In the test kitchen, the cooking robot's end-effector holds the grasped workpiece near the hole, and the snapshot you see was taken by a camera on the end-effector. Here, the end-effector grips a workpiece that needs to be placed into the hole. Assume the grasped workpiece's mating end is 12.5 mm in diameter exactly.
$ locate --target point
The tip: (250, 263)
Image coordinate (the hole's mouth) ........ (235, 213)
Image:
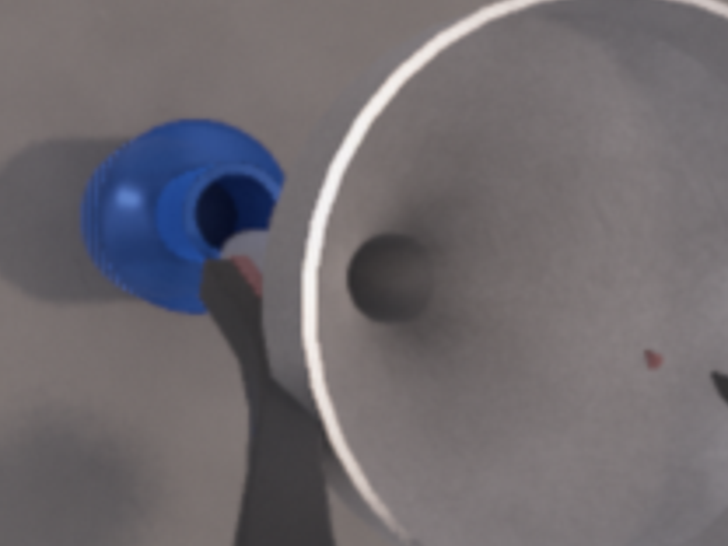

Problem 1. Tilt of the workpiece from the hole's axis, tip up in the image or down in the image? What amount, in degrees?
0.4° up

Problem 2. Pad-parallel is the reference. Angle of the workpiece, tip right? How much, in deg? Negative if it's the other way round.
0.0

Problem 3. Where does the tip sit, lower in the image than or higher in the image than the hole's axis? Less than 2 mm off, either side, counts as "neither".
lower

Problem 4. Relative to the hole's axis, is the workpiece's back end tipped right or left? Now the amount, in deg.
7.0° right

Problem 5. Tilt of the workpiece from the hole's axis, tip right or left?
left

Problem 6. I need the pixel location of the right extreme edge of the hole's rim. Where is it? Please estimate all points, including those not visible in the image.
(277, 213)

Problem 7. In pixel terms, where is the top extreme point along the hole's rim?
(235, 172)

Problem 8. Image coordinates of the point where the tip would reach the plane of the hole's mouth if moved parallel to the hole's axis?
(231, 260)

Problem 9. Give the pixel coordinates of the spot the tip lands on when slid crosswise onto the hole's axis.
(256, 212)

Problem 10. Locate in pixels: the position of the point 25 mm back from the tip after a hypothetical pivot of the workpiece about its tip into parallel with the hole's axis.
(288, 268)
